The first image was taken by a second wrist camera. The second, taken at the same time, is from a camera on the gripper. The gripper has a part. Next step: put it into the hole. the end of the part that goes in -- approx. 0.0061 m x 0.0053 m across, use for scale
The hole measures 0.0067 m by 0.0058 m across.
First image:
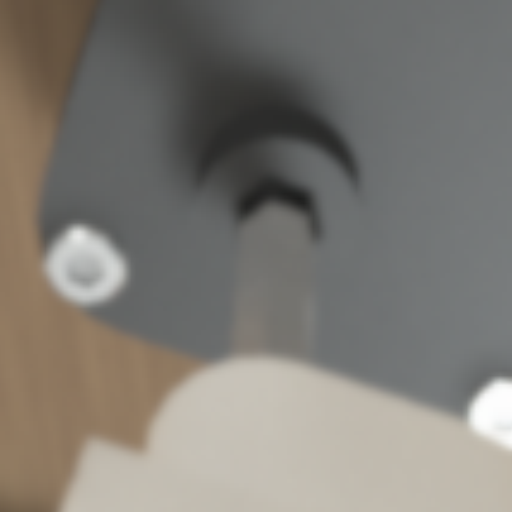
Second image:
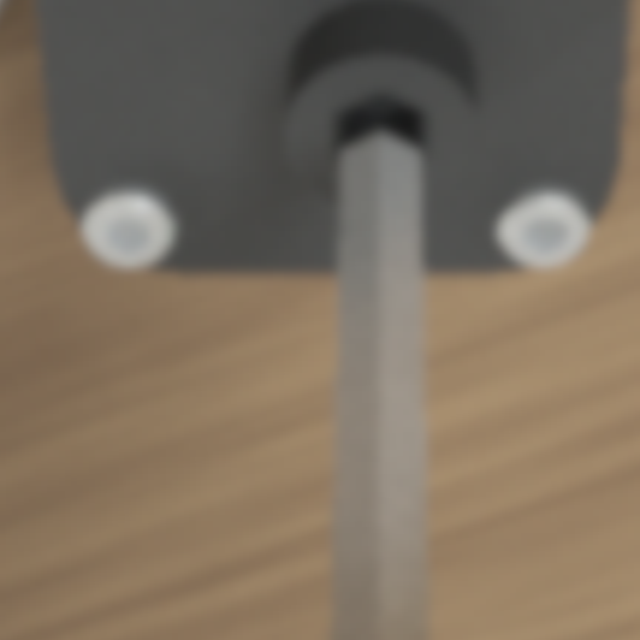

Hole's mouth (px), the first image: x=277, y=220
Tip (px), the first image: x=277, y=236
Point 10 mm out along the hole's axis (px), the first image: x=275, y=272
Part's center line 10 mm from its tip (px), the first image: x=275, y=291
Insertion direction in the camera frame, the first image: [0.00, -0.58, 0.82]
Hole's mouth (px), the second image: x=381, y=136
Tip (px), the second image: x=380, y=166
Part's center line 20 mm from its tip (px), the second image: x=380, y=359
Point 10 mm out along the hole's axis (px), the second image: x=381, y=225
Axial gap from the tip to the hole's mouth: 3.4 mm
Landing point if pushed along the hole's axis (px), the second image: x=380, y=136
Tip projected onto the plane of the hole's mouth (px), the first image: x=277, y=219

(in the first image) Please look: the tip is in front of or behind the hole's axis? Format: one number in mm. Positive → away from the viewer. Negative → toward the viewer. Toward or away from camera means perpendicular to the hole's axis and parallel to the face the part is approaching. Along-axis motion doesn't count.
-0.1

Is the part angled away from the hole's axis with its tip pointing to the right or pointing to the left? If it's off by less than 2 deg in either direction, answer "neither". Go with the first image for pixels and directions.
neither

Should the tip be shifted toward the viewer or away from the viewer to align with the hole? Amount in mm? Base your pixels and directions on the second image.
0.0 mm
